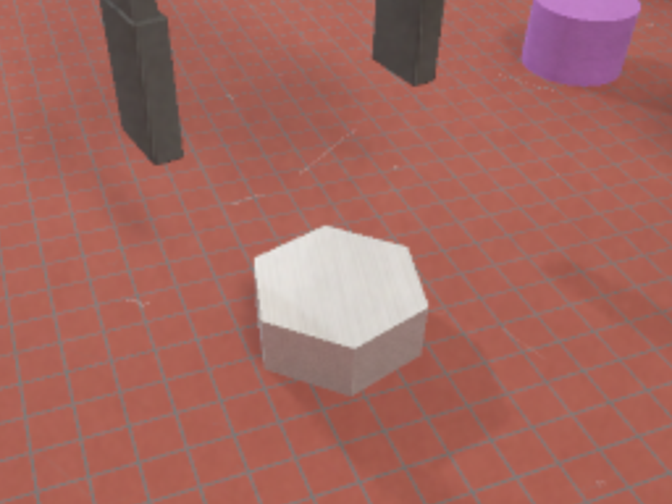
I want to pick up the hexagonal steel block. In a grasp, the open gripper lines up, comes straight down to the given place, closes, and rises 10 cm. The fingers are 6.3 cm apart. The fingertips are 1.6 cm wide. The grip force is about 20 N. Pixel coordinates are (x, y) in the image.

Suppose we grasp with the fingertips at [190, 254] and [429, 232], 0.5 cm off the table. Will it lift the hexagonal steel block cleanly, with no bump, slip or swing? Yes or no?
No
